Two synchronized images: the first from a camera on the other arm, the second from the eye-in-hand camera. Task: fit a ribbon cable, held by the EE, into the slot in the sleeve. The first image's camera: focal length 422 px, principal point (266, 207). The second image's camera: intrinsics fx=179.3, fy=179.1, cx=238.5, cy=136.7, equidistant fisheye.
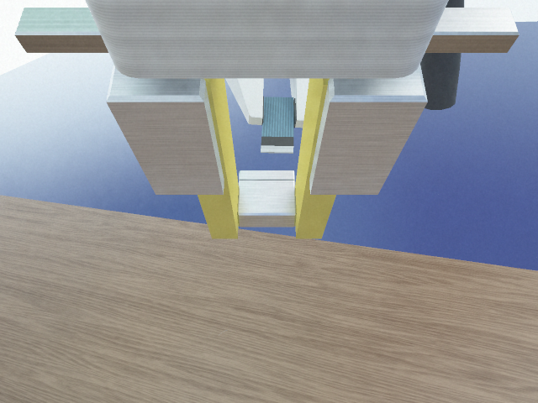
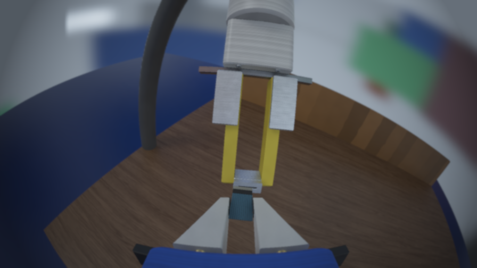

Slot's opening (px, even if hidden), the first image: (266, 177)
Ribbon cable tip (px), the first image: (277, 152)
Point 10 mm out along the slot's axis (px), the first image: (266, 161)
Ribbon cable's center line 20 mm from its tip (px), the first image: (278, 122)
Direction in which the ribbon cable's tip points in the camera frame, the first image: [-0.04, 0.81, -0.58]
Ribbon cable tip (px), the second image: (242, 187)
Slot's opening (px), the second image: (247, 187)
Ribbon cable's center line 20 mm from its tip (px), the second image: (241, 202)
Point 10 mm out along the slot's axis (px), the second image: (247, 194)
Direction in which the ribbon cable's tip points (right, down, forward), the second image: [0.06, -0.29, 0.96]
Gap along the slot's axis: 9.9 mm
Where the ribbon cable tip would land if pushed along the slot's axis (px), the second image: (242, 181)
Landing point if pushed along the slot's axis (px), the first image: (277, 168)
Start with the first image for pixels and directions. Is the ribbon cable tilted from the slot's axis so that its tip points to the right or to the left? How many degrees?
2.5 degrees left
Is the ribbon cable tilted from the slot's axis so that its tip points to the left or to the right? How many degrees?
2.5 degrees left
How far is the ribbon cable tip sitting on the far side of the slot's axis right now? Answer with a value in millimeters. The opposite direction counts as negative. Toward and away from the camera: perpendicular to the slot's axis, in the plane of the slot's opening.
-6.3
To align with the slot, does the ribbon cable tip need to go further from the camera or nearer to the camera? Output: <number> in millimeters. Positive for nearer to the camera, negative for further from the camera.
-6.3
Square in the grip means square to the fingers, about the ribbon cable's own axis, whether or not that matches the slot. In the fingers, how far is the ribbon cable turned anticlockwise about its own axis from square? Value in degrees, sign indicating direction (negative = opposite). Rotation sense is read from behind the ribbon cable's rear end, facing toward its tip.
-6.0
